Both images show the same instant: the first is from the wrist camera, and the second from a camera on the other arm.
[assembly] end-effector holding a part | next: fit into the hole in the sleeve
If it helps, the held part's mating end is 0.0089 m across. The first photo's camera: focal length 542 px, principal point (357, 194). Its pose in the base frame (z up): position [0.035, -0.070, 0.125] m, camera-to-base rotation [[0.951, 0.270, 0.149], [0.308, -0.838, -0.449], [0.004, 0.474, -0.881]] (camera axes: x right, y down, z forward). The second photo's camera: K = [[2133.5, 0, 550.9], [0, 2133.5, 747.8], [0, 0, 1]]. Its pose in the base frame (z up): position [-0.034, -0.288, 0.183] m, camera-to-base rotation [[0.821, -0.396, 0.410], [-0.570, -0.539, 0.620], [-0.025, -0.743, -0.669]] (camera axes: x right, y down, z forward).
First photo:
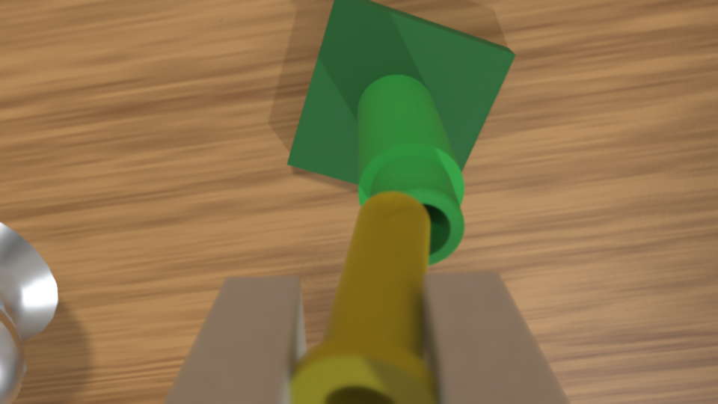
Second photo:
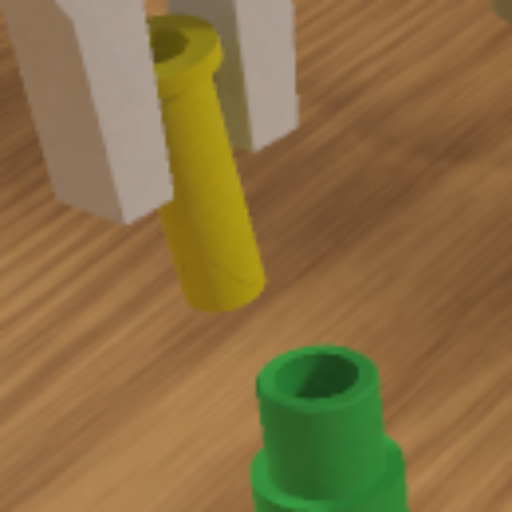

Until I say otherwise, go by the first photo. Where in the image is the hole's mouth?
(418, 231)

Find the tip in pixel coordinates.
(393, 223)

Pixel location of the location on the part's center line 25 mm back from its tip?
(366, 381)

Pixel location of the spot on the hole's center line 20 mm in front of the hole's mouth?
(436, 325)

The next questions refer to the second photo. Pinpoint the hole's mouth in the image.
(316, 375)

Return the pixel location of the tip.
(224, 286)

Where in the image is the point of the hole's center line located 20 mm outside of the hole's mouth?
(297, 209)

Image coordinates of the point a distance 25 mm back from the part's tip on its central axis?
(165, 77)

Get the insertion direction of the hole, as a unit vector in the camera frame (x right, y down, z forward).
[0.02, 0.74, 0.67]

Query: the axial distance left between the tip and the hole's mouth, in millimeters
11 mm

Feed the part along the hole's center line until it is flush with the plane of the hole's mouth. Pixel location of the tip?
(236, 372)

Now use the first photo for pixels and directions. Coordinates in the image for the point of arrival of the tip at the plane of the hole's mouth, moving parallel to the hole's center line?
(388, 184)

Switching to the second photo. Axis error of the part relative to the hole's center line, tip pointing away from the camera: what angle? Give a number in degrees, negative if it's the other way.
6

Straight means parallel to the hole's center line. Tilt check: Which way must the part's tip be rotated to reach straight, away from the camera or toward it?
The tip must be rotated 6° toward the camera.

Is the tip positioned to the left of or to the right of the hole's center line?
Left

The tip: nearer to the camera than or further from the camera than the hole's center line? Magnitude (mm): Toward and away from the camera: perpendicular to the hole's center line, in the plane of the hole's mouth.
Further, 2 mm

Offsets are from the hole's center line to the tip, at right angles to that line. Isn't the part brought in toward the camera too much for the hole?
No

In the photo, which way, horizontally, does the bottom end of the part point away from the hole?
Right

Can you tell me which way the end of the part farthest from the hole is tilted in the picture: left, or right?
Left

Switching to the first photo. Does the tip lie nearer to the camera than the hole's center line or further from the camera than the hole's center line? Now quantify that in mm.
Nearer, 8 mm

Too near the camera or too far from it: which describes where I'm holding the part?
Too near the camera.
